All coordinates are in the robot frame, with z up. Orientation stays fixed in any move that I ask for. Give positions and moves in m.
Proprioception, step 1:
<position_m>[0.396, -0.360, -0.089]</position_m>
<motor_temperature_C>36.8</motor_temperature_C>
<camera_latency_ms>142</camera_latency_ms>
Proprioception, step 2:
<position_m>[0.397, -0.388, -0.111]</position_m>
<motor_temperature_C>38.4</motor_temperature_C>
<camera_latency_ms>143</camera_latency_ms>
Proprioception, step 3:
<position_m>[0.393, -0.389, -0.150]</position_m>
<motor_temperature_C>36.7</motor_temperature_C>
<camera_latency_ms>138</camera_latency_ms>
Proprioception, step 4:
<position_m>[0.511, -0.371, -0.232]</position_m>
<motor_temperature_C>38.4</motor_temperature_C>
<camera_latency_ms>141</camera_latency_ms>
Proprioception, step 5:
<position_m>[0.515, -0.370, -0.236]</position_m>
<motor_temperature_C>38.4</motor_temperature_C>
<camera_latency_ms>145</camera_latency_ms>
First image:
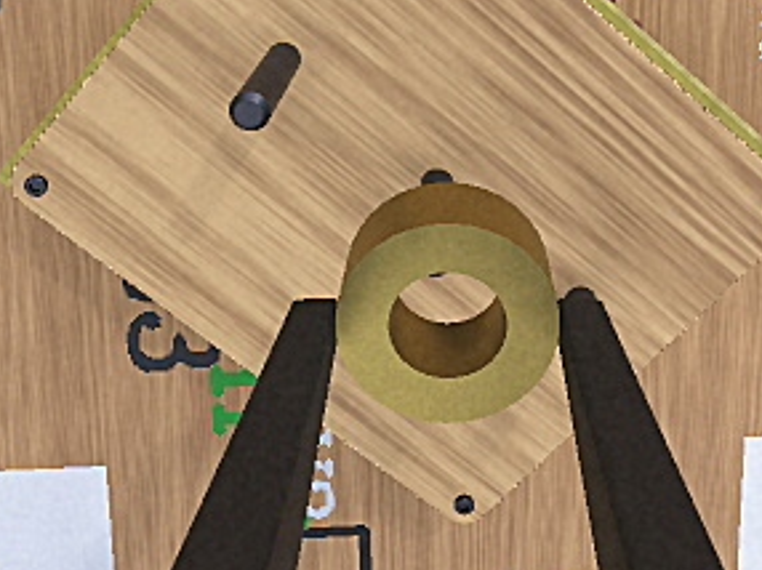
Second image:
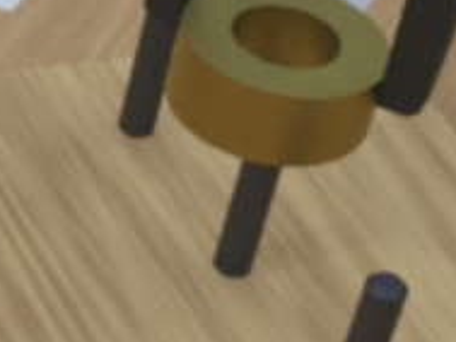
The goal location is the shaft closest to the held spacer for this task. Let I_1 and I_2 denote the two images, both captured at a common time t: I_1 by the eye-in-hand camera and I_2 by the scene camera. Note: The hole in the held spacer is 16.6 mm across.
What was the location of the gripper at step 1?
[0.396, -0.360, -0.089]
